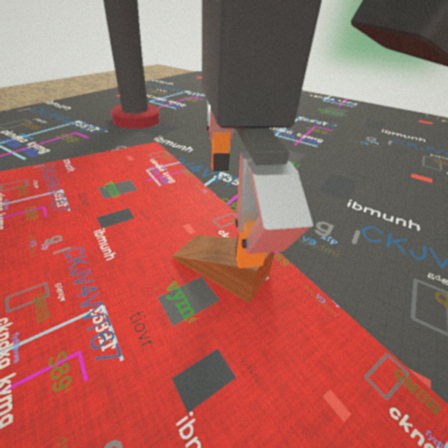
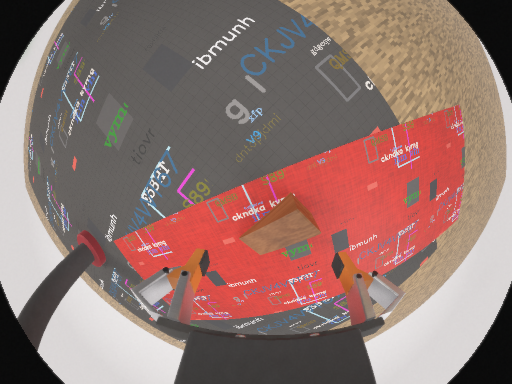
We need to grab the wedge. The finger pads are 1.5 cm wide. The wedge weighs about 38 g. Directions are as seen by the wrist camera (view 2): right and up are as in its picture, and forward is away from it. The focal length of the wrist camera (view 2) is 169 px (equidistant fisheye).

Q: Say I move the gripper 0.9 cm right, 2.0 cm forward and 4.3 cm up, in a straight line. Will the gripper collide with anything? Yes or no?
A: No
